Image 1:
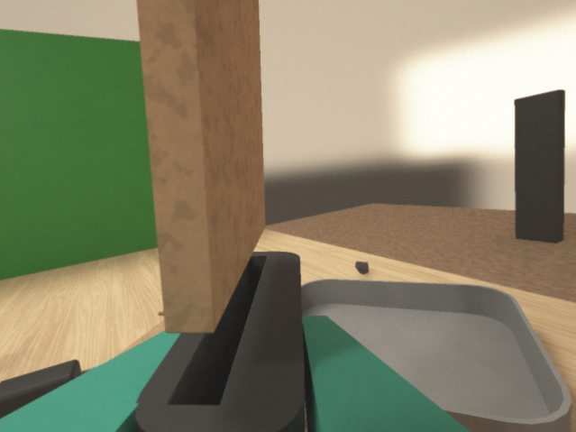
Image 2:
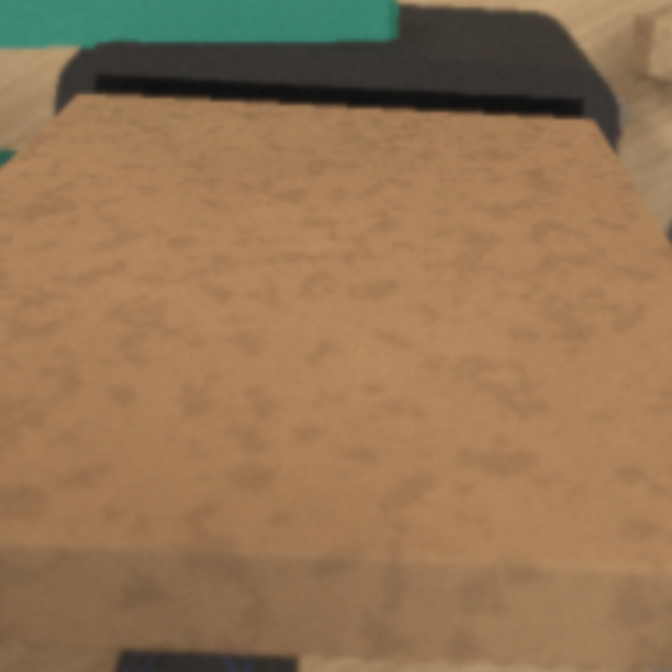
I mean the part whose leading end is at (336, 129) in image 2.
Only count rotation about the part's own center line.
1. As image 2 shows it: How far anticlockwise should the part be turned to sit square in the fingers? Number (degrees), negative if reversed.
4

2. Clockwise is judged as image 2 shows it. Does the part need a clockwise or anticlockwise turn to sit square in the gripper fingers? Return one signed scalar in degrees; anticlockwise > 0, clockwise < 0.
4

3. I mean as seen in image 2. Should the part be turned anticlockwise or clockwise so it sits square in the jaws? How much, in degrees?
4° anticlockwise
